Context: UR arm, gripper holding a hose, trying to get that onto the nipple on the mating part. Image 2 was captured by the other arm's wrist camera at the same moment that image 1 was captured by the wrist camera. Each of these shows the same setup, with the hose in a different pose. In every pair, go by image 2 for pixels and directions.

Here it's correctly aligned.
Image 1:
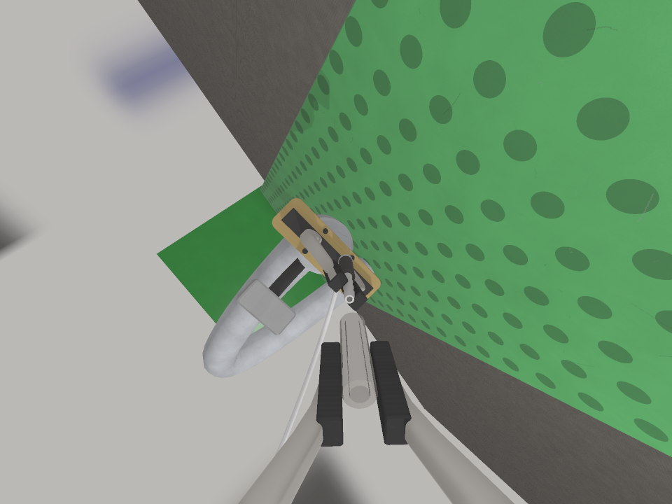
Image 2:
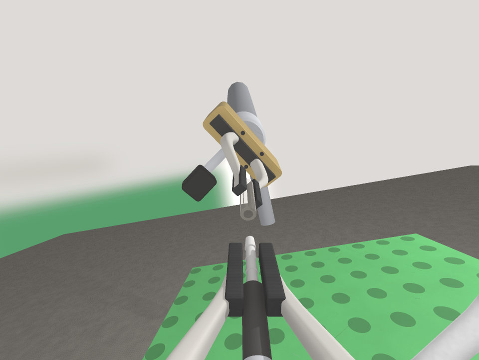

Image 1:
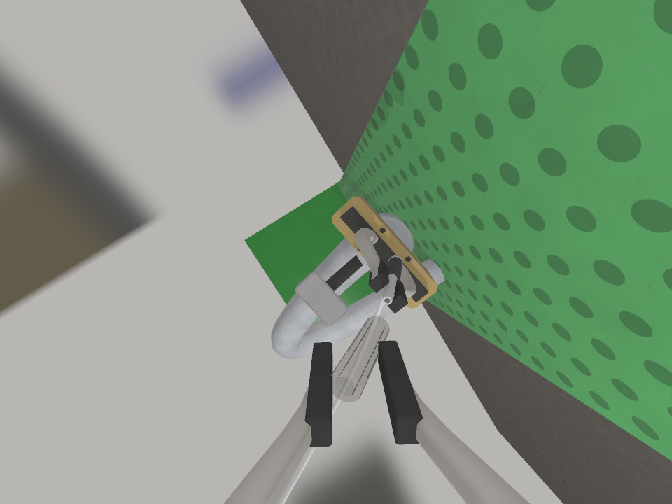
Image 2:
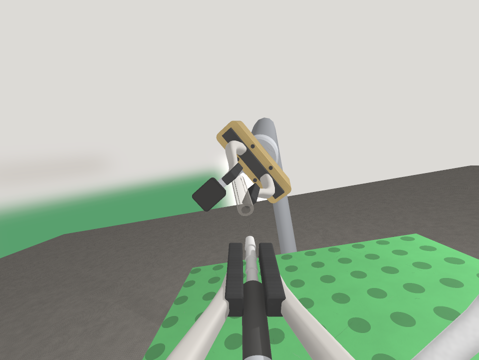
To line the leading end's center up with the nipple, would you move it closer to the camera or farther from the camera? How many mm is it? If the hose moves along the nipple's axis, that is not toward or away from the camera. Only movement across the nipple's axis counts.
Farther, 1.2 mm
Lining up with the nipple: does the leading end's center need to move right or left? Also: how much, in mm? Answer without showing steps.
Right, 1.4 mm
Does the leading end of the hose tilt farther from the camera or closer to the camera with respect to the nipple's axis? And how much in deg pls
Farther, 2 degrees
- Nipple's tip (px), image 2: (249,239)
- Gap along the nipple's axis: 26.7 mm

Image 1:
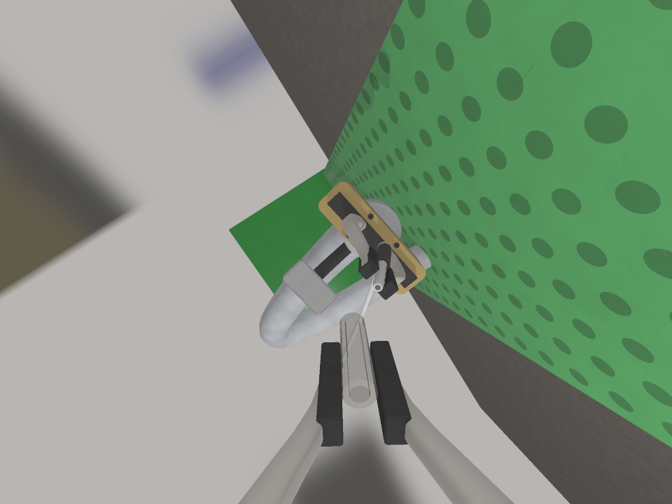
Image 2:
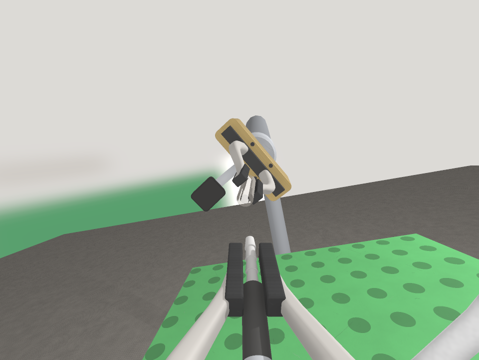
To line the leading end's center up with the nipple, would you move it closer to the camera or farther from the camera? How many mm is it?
Farther, 10.2 mm
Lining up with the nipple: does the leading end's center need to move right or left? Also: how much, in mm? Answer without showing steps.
Right, 1.7 mm
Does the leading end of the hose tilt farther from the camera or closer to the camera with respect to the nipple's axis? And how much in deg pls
Closer, 11 degrees
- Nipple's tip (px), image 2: (249,239)
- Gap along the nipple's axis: 25.7 mm

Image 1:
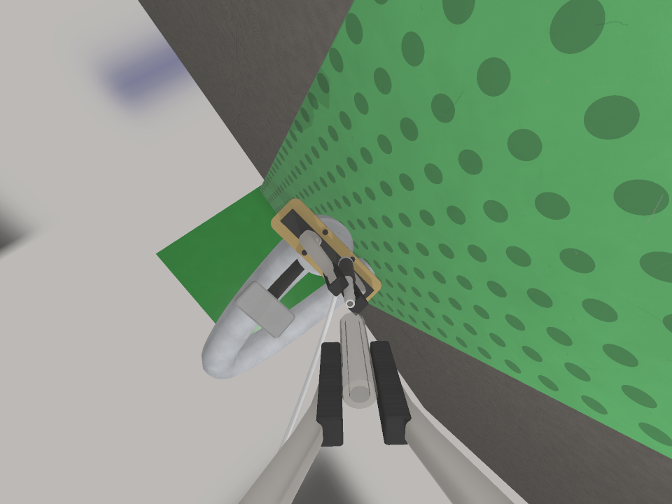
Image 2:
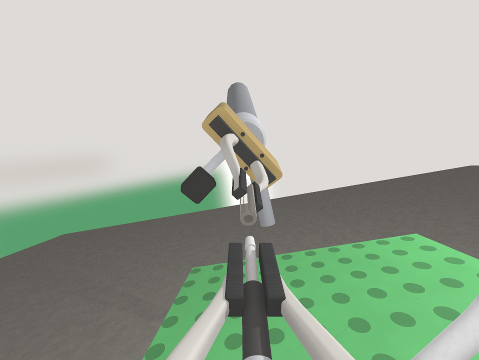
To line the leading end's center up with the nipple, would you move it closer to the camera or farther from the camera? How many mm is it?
0.0 mm
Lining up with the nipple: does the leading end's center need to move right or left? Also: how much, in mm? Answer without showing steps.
0.0 mm
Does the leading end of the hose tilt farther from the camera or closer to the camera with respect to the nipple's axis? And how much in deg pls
0 degrees
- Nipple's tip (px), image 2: (249,239)
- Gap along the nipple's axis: 18.2 mm

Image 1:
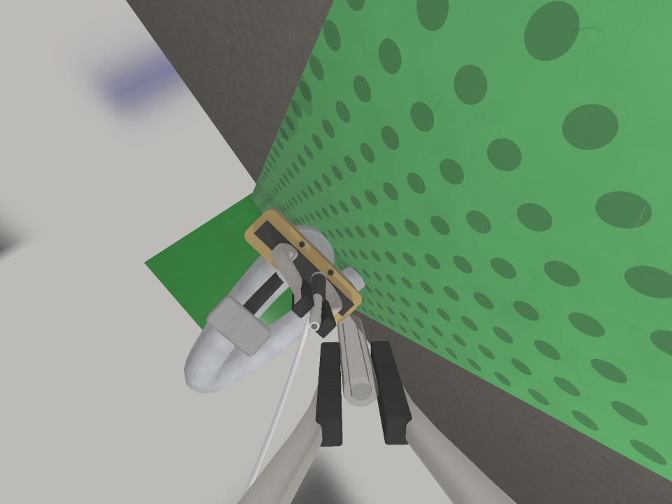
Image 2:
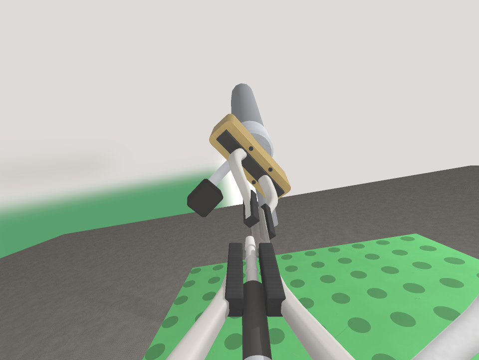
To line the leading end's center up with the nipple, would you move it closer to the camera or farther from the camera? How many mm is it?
Closer, 14.8 mm
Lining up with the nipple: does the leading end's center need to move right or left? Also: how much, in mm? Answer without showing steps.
Left, 6.7 mm
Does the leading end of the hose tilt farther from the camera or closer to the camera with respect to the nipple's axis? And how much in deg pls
Closer, 2 degrees
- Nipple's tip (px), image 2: (249,239)
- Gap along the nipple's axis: 5.3 mm

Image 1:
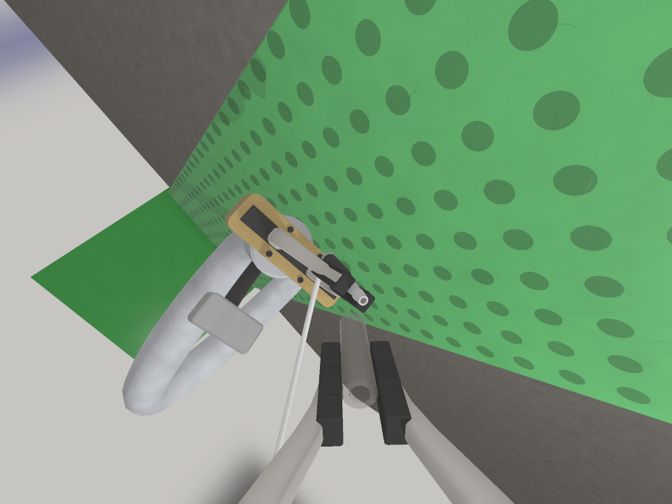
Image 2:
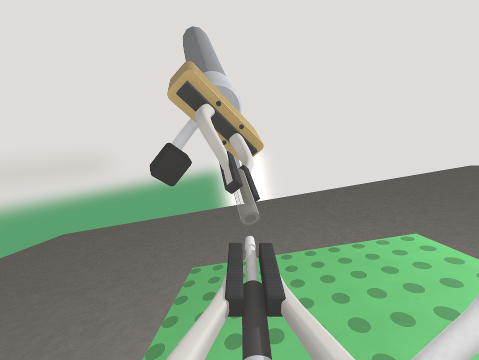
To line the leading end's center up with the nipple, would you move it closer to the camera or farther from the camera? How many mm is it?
Farther, 10.2 mm
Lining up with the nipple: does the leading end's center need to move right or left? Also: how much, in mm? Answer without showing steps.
Left, 1.2 mm
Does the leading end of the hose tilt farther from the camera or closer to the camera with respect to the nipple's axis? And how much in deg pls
Farther, 13 degrees
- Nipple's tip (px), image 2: (249,239)
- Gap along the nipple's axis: 5.1 mm
